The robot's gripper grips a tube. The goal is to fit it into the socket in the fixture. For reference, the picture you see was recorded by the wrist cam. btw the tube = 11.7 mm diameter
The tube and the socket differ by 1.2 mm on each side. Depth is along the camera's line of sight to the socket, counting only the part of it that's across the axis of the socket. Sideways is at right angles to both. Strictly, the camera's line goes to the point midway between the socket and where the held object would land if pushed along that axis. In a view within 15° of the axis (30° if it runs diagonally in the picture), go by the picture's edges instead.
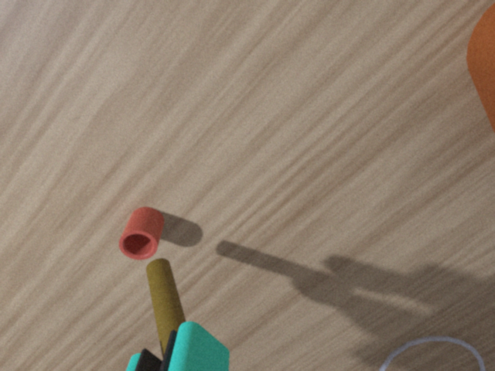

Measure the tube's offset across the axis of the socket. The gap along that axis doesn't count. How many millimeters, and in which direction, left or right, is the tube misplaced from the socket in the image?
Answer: 12.2 mm, right
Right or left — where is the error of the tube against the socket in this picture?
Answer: Right
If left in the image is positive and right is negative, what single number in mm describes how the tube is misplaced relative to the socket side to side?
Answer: -12.2 mm
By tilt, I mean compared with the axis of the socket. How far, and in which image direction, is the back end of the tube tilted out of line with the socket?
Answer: 20° to the right
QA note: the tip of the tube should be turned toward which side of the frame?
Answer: Right
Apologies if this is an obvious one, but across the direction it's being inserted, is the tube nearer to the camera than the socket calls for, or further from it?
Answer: further
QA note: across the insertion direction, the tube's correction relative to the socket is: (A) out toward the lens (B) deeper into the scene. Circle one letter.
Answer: A
